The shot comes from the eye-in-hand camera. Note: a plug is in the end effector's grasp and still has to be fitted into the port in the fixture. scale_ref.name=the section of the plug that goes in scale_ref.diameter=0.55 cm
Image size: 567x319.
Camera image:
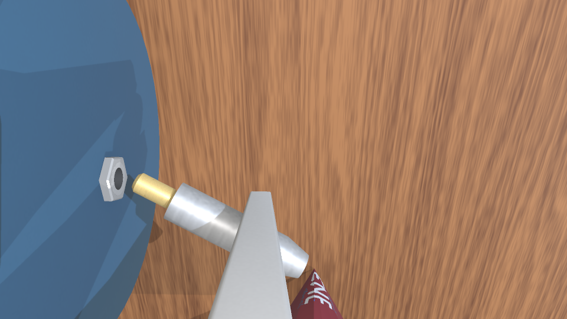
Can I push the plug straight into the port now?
No. Tilt the plug's back end 26 degrees toward the top of the picture and 10 degrees nearer to the camera, pivoting on its tip. Move the plug 2.3 mm nearer to the camera. Then push it straight in.
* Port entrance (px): (118, 178)
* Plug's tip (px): (135, 180)
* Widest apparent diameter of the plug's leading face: 15 px
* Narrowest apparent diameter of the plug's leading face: 3 px
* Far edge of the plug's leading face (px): (137, 180)
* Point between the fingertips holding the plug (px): (260, 230)
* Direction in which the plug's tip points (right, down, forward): [-0.88, -0.47, -0.07]
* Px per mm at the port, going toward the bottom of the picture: 3.9
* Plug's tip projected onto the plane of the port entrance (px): (122, 180)
